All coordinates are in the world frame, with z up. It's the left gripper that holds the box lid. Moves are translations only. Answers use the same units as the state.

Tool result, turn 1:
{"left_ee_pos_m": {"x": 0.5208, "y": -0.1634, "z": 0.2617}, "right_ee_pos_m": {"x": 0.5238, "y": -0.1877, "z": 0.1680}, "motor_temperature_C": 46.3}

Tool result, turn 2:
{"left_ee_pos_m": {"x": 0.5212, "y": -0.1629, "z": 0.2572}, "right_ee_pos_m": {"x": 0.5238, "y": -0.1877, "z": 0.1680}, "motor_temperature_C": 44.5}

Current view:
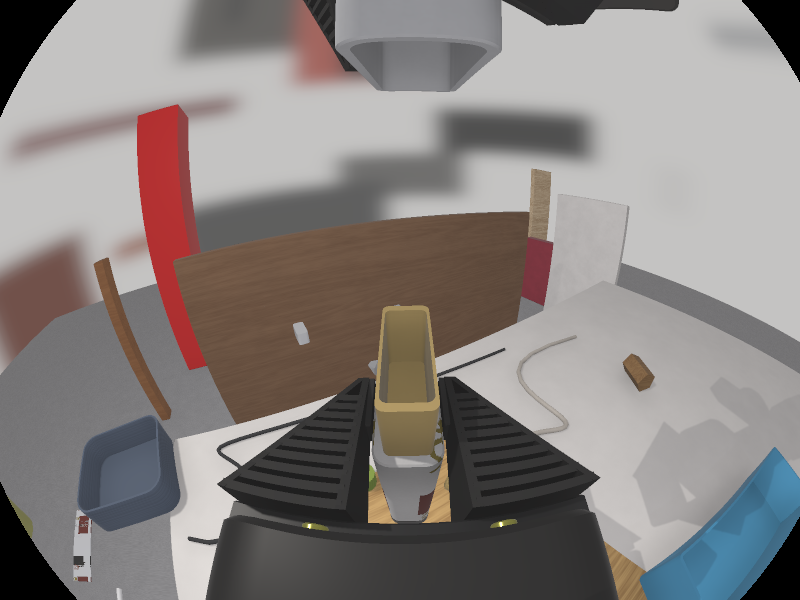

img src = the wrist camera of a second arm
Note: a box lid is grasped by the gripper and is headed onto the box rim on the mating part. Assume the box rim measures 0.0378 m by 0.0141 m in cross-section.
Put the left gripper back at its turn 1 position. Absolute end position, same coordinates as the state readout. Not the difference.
{"x": 0.5208, "y": -0.1634, "z": 0.2617}
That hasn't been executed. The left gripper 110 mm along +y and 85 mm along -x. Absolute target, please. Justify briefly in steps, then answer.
Now at {"x": 0.5212, "y": -0.1629, "z": 0.2572}
Move by {"x": -0.0850, "y": 0.1100, "z": 0.0000}
x: 0.5212 - 0.0850 = 0.4362
y: -0.1629 + 0.1100 = -0.0529
z: 0.2572 + 0.0000 = 0.2572
Answer: {"x": 0.4362, "y": -0.0529, "z": 0.2572}
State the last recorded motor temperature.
44.5 C
